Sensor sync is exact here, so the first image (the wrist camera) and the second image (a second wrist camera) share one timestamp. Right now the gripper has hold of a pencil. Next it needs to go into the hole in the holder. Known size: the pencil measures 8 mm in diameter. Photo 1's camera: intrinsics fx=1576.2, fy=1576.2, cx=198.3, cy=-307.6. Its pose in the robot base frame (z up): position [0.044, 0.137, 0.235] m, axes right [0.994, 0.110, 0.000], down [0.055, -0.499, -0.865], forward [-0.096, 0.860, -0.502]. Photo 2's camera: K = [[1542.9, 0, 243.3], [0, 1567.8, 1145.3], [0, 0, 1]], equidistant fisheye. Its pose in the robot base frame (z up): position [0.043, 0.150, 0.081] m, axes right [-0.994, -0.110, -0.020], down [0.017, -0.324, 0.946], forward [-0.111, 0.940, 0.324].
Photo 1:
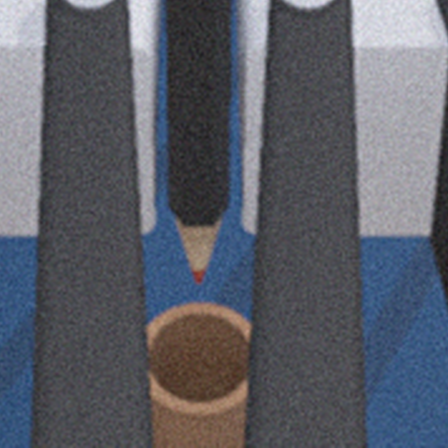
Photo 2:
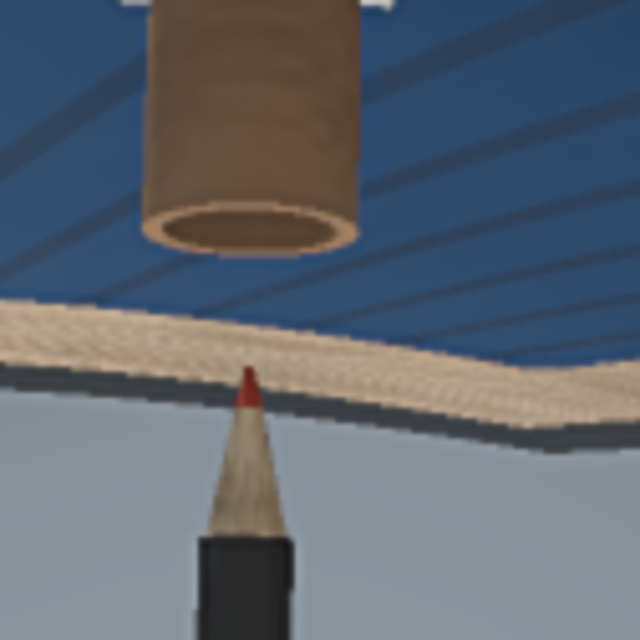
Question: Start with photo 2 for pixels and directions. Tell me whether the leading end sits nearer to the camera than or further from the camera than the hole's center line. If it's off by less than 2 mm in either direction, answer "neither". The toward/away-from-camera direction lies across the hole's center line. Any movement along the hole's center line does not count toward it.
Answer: Further

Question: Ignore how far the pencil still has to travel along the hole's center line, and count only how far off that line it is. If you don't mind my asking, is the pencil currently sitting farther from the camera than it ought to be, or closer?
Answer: farther

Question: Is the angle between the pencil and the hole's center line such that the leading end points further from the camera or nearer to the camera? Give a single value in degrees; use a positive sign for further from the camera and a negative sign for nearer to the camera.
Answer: 0

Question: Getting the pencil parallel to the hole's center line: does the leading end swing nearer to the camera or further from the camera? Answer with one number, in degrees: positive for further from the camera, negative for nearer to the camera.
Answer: 0

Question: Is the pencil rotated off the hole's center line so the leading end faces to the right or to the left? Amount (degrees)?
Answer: 0°
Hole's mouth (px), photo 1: (200, 356)
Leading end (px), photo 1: (198, 281)
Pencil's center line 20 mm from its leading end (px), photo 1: (198, 176)
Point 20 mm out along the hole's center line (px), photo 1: (200, 256)
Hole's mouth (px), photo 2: (250, 231)
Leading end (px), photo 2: (249, 367)
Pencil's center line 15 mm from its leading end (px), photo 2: (246, 543)
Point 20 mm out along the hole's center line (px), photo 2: (245, 467)
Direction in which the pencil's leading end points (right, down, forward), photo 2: [0.02, -0.95, -0.32]
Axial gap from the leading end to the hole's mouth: 11.1 mm
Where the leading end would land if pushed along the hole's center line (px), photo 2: (252, 241)
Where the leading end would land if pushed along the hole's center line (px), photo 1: (198, 335)

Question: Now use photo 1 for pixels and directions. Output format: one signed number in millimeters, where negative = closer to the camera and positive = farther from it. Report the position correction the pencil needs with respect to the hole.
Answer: -3.3
